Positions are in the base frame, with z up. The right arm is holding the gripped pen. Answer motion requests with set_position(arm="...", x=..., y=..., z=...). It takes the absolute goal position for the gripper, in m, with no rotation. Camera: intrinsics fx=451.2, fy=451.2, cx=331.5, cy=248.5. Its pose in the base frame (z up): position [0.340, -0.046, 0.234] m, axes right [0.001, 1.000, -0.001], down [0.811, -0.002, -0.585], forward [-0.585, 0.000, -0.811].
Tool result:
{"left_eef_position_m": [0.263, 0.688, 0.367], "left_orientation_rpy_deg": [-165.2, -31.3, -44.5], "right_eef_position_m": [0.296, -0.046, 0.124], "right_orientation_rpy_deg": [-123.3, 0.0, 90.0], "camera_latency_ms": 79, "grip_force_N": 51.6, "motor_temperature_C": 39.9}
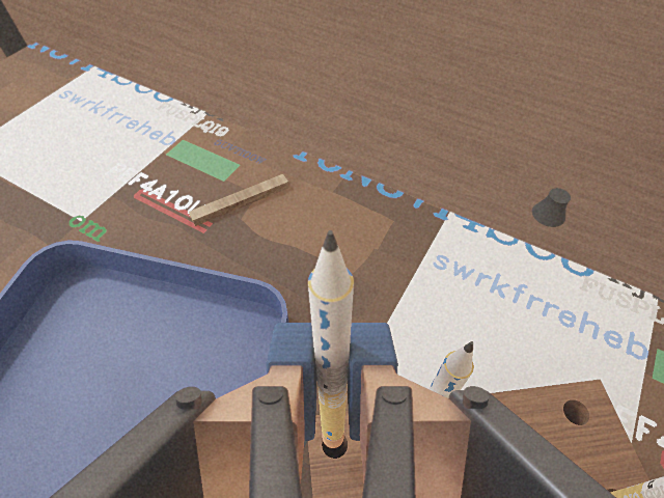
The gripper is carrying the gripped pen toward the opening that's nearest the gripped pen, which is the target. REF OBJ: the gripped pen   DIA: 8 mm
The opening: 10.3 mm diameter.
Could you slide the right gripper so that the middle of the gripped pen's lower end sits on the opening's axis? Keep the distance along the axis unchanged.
set_position(arm="right", x=0.296, y=-0.045, z=0.124)

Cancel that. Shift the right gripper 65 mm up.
set_position(arm="right", x=0.296, y=-0.046, z=0.189)
